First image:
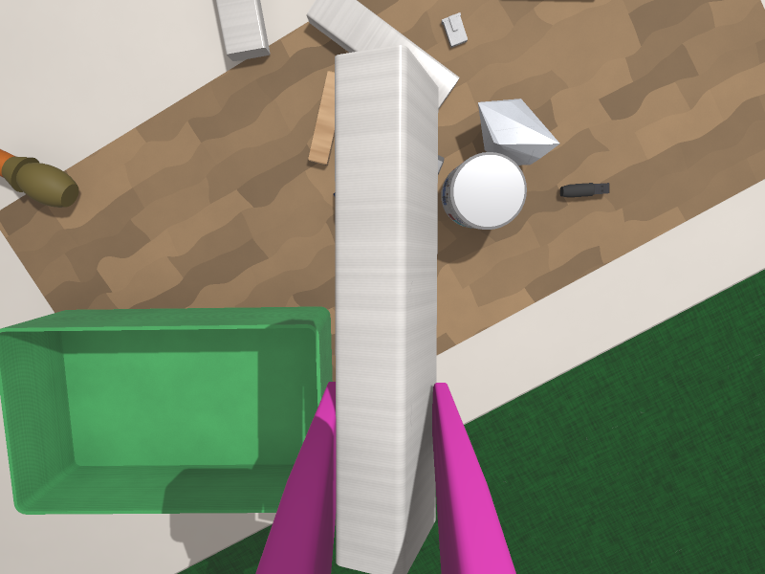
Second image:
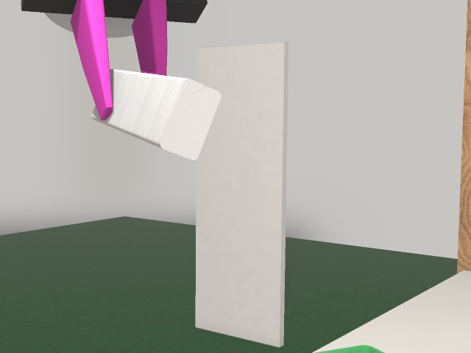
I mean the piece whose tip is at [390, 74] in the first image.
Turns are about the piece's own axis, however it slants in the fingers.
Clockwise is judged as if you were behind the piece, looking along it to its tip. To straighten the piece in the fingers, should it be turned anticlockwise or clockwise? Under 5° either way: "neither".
Clockwise
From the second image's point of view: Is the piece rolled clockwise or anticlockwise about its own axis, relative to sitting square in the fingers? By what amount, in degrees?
Clockwise, 20°
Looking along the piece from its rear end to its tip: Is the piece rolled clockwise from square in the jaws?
No
